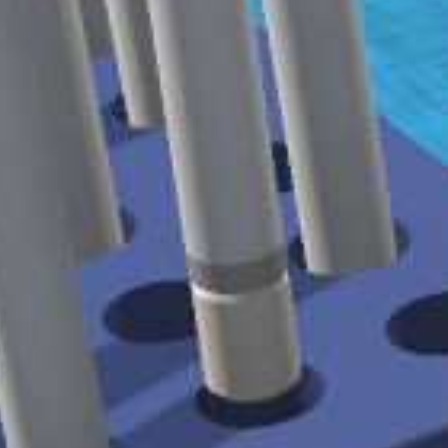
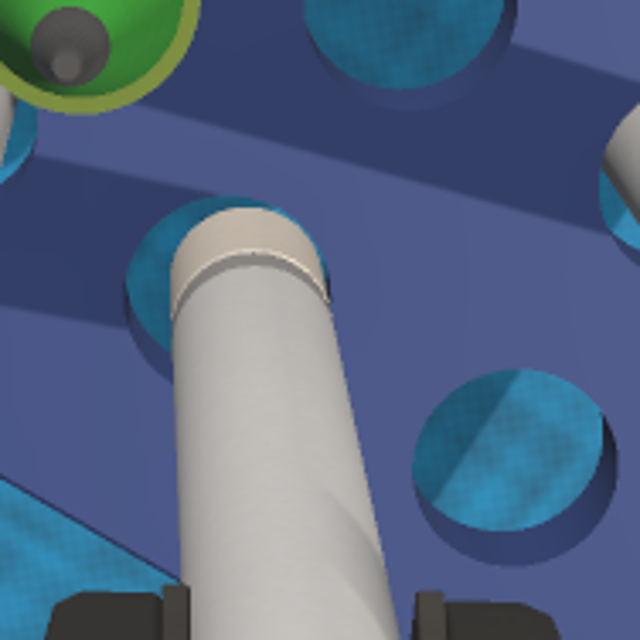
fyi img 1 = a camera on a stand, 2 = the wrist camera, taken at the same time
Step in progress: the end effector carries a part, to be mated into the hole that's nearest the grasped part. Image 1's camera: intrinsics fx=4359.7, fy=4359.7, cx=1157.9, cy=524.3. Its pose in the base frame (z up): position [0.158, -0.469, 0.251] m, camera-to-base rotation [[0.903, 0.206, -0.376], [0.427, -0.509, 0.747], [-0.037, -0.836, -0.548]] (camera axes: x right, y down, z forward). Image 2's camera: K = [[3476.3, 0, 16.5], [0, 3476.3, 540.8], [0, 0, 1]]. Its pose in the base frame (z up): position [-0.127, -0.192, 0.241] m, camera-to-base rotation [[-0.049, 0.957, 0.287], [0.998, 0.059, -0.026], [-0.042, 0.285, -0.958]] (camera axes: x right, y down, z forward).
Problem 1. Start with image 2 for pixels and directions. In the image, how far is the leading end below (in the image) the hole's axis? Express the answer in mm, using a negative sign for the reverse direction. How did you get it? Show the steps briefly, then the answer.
Leading end at x=245, y=277, hole at x=227, y=298
Gap along the axis ≈ 0.3 mm
Pushed straight in, it lands at x=245, y=277
Its miss has a component of 21.1 px up in the image
Scale that way ≈ 16.19 px/mm
Offset = 21.1 / 16.19 = 1.3 mm
=> -1.3
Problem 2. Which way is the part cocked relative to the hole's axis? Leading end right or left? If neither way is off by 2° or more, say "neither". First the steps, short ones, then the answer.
Leading end at x=245, y=277
50 mm back along its center line: x=277, y=533
If it were straight, that would be at x=268, y=506
The difference has a component of 10.0 px right
At about 21.48 px/mm, that's 10.0 / 21.48 = 0.5 mm
Its tail end leans asin(0.5 / 50) = 1° that way, so its leading end points left
=> neither
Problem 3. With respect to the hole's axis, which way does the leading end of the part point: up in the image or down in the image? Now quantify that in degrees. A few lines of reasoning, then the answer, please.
Leading end at x=245, y=277
50 mm back along its center line: x=277, y=533
If it were straight, that would be at x=268, y=506
The difference has a component of 27.8 px down in the image
At about 20.58 px/mm, that's 27.8 / 20.58 = 1.4 mm
Its tail end leans asin(1.4 / 50) = 2° that way, so its leading end points up in the image
=> up, 2°
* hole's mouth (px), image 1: x=260, y=393
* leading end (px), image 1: x=254, y=383
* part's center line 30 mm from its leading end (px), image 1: x=215, y=108
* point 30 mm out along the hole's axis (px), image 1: x=212, y=118
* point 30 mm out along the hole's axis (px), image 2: x=236, y=423
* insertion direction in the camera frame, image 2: [0.04, -0.29, 0.96]
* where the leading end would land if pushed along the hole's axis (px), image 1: x=255, y=386
